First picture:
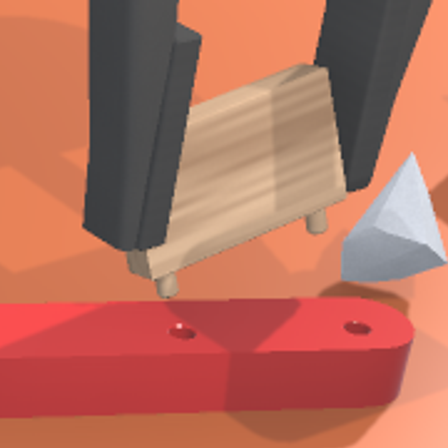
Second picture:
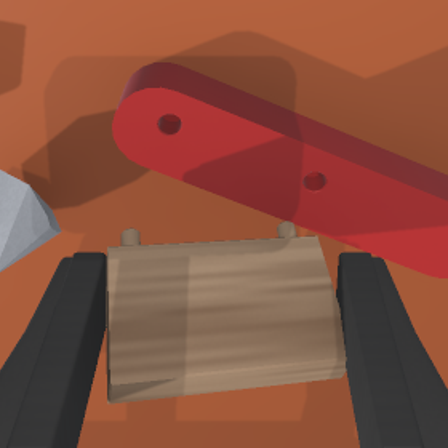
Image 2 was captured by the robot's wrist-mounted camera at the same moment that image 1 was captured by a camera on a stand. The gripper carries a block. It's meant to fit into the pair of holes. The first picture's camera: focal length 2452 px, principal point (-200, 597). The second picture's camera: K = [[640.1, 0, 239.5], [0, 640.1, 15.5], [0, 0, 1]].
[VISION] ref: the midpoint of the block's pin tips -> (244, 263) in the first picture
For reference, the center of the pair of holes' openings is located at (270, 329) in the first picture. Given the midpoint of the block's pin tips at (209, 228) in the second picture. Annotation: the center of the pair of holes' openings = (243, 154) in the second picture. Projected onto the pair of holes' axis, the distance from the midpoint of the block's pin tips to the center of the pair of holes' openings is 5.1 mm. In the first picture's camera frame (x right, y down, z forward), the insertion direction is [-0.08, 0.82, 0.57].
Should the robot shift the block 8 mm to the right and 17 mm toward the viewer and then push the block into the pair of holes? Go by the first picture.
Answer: Not yet. Swing the block's tail end 20 degrees to the right and 4 degrees toward the viewer, pivoting on its leading end. Turn it 16 degrees clockwise, as seen from its tail end. Then make that move, and guide it straight in.
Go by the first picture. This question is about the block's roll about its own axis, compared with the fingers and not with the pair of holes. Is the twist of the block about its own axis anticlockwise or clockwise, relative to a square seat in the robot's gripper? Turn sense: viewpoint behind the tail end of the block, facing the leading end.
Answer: clockwise
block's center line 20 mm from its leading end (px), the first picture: (227, 172)
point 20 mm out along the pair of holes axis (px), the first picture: (289, 241)
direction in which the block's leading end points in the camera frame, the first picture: [0.24, 0.87, 0.43]
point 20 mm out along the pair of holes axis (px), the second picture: (244, 207)
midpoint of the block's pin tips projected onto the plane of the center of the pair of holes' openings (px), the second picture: (210, 214)
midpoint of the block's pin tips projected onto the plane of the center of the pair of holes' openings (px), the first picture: (239, 285)
